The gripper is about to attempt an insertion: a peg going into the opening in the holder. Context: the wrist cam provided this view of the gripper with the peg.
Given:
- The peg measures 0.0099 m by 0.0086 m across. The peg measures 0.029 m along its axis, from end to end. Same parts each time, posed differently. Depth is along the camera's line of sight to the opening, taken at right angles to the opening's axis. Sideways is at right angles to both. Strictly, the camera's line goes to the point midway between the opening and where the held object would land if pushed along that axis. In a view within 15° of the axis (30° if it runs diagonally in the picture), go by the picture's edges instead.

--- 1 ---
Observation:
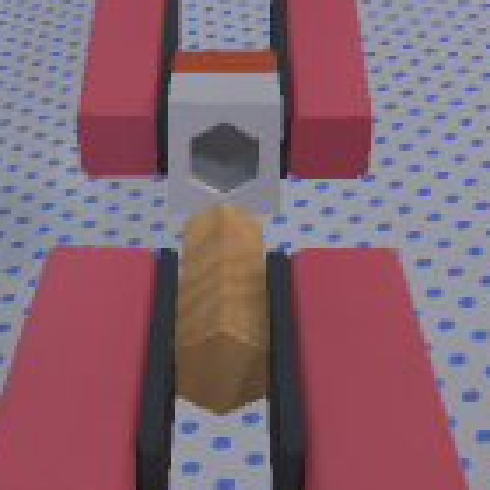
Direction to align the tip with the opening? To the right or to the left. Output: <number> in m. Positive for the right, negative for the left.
0.0000
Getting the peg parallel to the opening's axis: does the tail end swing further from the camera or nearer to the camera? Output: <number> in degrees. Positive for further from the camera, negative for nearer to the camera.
0
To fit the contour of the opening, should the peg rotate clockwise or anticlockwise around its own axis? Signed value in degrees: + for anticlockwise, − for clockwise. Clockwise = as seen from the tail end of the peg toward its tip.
0
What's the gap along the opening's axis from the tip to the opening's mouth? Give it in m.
0.0239 m

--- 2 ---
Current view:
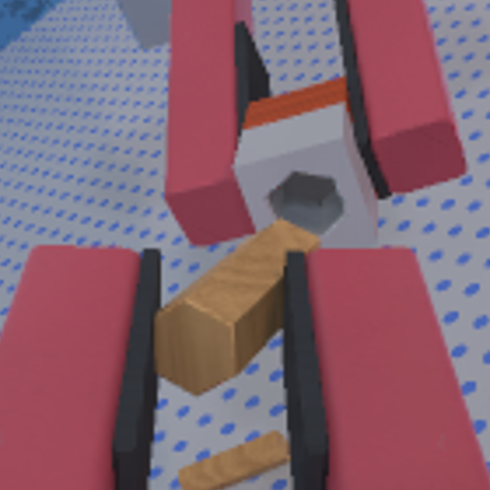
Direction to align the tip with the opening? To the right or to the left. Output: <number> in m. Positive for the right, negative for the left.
0.0017
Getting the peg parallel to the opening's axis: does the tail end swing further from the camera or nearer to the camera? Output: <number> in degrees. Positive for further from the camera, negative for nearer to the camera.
10
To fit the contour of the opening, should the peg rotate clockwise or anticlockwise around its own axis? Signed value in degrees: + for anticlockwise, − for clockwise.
10
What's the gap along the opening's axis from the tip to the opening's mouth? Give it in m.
0.0211 m

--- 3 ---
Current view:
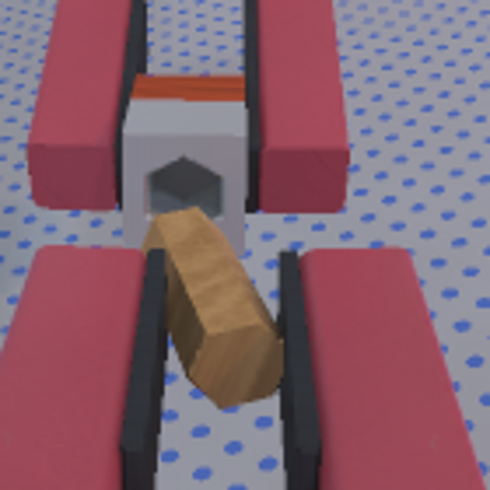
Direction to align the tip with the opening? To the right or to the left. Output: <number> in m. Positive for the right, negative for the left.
-0.0002
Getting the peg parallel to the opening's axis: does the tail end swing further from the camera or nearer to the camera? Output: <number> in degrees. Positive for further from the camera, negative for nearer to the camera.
4
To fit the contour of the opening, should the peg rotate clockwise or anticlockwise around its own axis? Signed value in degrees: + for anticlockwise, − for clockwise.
21
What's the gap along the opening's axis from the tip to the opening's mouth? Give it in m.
0.0099 m

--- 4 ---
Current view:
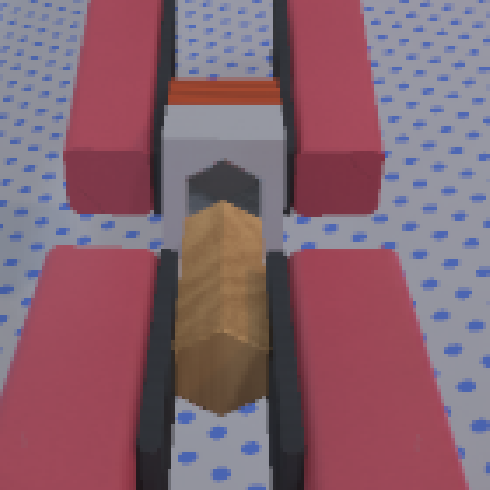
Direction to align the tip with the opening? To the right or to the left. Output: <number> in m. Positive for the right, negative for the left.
0.0000
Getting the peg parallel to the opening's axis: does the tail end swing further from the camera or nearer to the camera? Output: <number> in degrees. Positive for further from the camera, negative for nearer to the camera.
0
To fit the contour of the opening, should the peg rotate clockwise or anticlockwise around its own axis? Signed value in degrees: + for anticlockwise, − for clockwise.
0
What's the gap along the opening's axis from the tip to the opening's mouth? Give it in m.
0.0108 m

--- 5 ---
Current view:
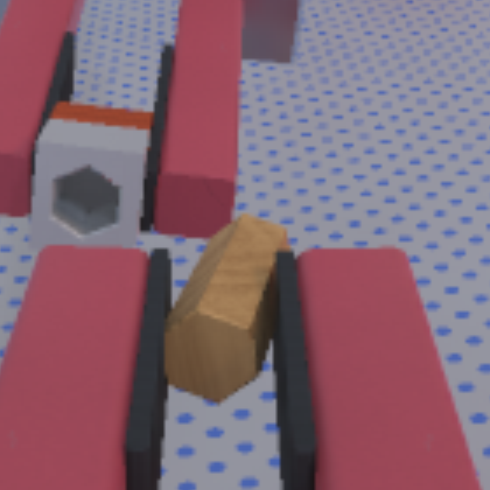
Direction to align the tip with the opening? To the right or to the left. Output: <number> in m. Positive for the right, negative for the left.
-0.0209
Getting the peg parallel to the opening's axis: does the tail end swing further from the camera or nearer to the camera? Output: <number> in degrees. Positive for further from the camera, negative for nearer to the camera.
0
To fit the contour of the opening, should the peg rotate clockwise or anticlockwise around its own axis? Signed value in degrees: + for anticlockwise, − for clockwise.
-17
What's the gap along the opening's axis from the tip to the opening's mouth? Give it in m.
0.0286 m

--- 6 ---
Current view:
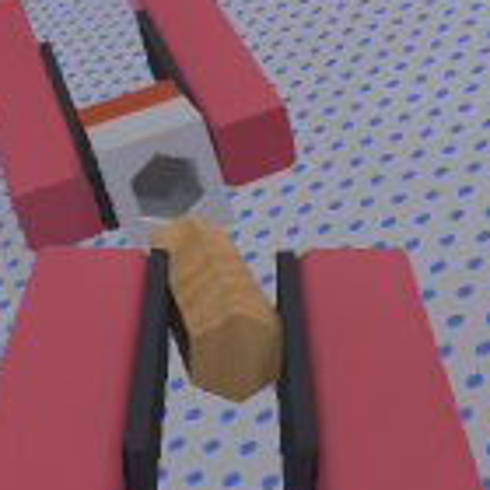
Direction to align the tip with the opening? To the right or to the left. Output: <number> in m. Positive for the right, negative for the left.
0.0020
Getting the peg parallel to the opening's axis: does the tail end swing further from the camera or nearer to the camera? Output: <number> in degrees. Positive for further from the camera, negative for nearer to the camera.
3
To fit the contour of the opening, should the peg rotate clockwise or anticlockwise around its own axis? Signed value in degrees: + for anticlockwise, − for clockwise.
17
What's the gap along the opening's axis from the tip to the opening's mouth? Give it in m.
0.0250 m
